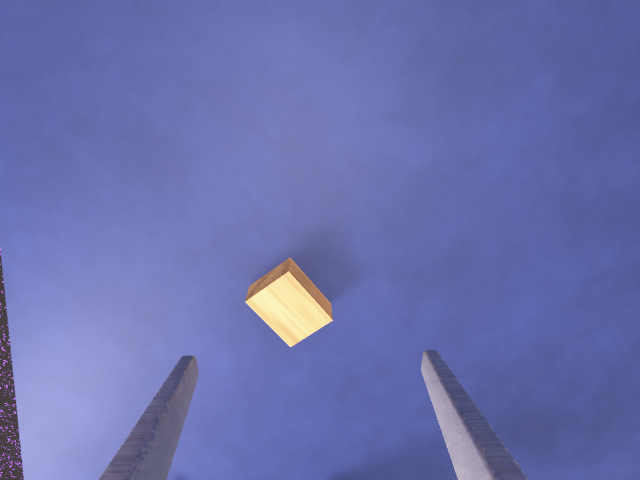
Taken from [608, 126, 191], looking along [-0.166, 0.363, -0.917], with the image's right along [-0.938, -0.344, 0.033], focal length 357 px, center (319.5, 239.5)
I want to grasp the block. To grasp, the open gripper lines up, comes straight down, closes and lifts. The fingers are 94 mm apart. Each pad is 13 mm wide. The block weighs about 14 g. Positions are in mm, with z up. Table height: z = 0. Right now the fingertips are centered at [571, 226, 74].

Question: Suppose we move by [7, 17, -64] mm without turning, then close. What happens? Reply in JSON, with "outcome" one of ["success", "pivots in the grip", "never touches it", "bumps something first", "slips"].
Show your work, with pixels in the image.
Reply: Open fingertips: [209, 306] and [367, 303]
Their height above the table: 10 mm
Way in: clear.
The fingers overlap it by 7 mm from their tips.
Width at the pads: 42 mm
Once gripped, the pads press on it about 10° from head-on.
Weight: about 14 g
Center of mass: [290, 302], 1 mm horizontally from the middle of where it's gripped
The pads can hold that.
Answer: {"outcome": "success"}
